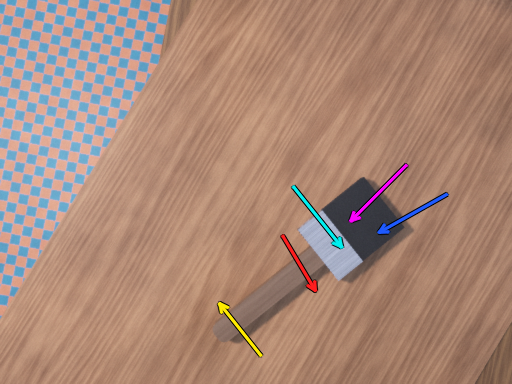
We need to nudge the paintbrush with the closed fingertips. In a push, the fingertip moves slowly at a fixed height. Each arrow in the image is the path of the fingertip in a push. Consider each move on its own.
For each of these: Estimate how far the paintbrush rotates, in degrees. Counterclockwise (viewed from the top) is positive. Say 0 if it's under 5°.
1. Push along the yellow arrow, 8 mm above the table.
-17
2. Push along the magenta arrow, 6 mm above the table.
0
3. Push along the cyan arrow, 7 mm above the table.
-22
